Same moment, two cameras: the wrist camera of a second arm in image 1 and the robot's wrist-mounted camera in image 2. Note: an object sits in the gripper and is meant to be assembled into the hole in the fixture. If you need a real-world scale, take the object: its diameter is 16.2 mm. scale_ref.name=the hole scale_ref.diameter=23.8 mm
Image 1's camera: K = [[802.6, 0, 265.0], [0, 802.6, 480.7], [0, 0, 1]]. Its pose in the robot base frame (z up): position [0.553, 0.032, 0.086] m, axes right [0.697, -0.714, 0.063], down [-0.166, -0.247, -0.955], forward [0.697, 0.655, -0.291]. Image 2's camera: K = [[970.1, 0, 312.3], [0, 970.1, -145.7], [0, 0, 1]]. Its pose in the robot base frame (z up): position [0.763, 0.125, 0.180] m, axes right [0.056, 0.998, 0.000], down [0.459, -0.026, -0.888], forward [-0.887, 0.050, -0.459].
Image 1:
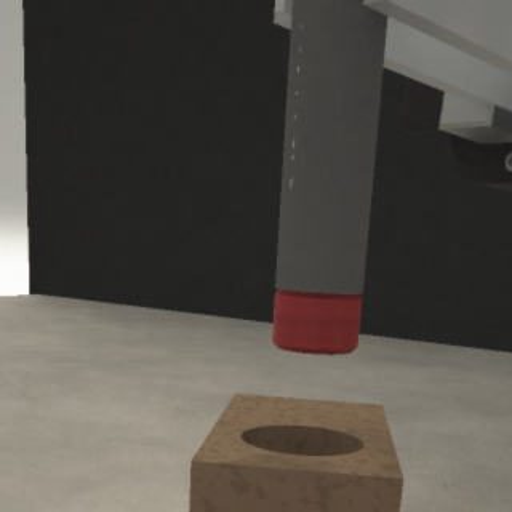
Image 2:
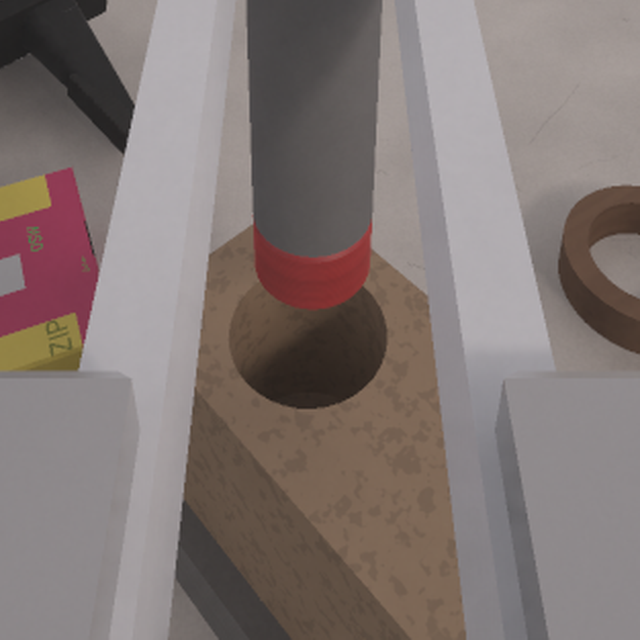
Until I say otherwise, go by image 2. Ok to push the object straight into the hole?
Yes. It's lined up and straight, so guide it straight in.
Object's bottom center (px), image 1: (314, 349)
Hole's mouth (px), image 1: (302, 439)
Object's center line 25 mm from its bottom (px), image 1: (324, 209)
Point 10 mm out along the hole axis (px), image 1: (306, 388)
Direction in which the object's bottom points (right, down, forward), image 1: [-0.06, 0.96, 0.29]
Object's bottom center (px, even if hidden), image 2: (312, 263)
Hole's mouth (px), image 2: (308, 332)
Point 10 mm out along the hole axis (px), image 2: (308, 286)
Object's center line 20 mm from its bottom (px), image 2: (313, 157)
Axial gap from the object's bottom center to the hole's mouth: 17.2 mm
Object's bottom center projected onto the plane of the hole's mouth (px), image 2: (312, 344)
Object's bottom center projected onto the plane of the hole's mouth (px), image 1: (307, 437)
